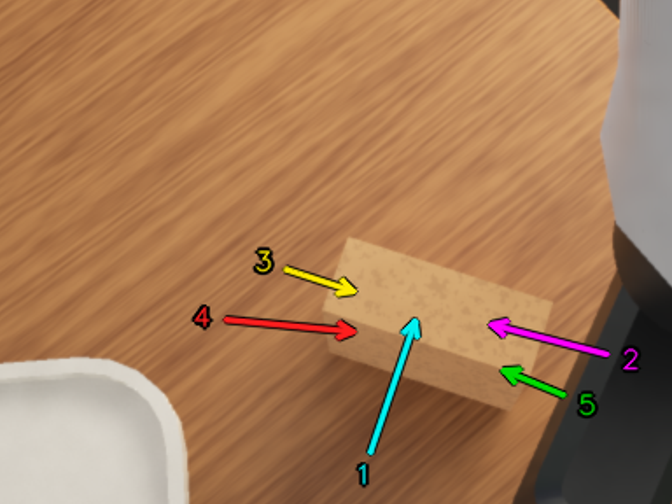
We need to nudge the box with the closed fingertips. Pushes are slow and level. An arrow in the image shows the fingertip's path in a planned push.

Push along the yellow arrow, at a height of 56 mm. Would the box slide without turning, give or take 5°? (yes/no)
yes
